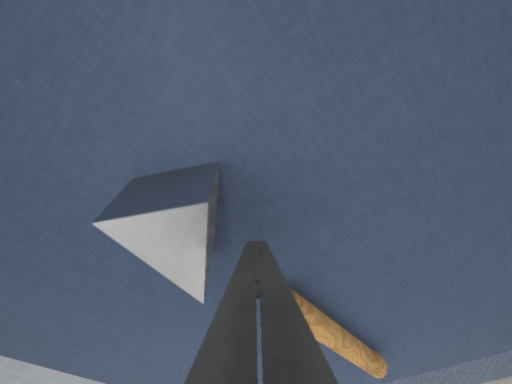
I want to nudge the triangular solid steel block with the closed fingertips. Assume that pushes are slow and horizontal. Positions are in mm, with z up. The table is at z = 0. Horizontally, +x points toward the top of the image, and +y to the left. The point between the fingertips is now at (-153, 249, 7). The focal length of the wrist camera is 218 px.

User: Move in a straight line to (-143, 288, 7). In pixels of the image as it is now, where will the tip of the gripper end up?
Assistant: (193, 232)

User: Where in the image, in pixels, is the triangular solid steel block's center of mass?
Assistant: (182, 223)

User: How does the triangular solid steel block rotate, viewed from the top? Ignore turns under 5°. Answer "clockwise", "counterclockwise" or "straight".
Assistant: clockwise

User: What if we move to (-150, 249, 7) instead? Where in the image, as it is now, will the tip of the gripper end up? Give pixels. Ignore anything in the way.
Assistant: (256, 239)

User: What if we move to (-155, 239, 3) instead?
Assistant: (272, 239)
